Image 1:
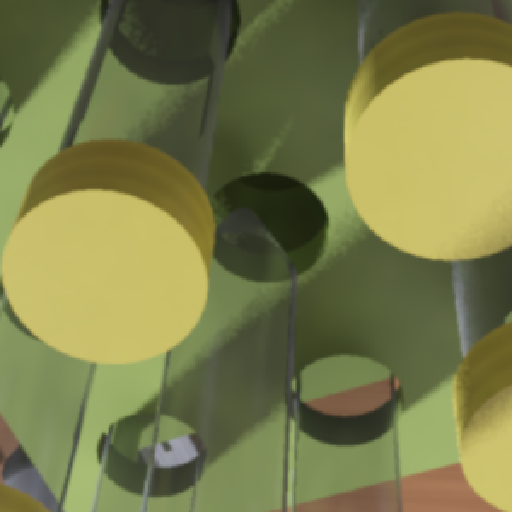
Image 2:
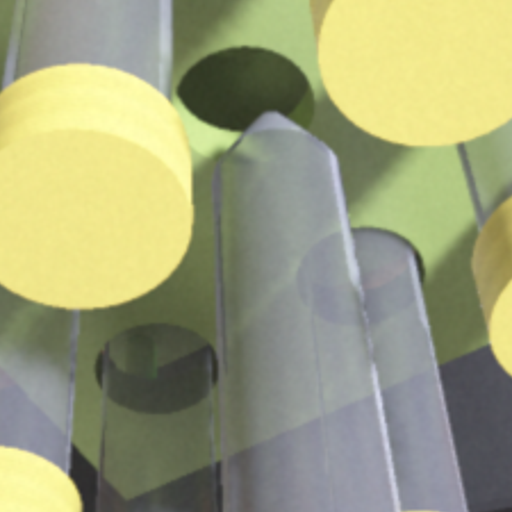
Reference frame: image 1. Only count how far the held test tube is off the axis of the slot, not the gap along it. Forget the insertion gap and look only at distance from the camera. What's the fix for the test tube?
Move it away from the camera.
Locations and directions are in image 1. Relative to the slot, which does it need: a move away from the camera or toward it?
away
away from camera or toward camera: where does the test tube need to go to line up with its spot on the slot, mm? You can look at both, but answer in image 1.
away from camera, 2.0 mm
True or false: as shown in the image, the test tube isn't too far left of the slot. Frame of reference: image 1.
False
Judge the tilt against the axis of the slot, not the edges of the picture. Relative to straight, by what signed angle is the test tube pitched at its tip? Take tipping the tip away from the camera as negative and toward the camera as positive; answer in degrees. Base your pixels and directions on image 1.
+4°
